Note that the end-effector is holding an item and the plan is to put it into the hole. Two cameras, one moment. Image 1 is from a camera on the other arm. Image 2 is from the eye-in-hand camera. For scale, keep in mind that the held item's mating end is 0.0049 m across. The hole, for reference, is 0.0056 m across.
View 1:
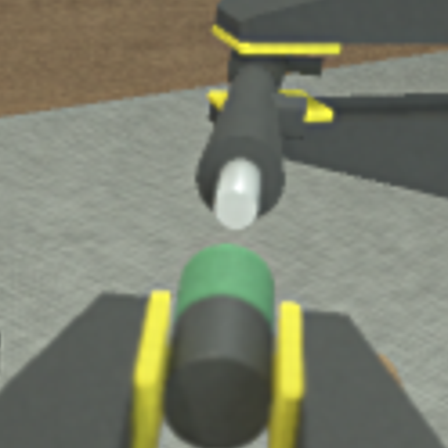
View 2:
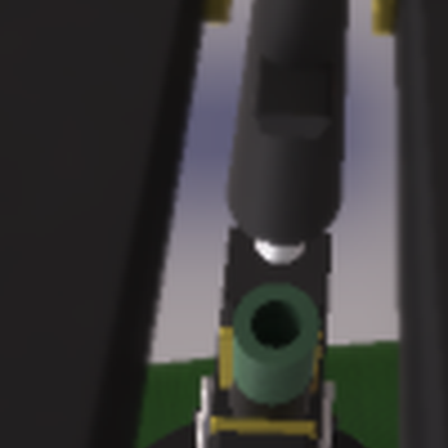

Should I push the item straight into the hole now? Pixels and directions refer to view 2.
Yes. It's lined up and straight, so push it straight in.
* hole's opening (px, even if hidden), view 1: [226, 288]
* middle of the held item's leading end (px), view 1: [235, 209]
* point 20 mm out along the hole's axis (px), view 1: [232, 216]
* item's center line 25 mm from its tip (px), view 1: [245, 144]
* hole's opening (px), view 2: [276, 324]
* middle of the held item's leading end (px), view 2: [280, 240]
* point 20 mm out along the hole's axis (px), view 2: [282, 245]
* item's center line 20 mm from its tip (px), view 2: [288, 148]
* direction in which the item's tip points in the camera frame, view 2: [-0.12, 0.57, 0.81]
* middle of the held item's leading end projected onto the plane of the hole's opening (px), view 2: [274, 326]
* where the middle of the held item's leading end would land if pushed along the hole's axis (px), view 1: [229, 287]
